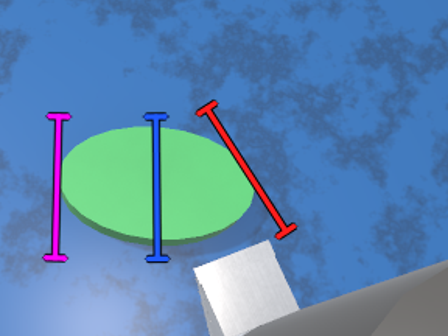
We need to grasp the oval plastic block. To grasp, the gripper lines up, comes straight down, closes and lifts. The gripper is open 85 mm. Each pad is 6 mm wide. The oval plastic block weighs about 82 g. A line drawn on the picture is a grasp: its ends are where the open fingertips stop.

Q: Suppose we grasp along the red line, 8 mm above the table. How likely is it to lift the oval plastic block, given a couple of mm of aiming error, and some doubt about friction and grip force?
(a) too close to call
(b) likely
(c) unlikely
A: c
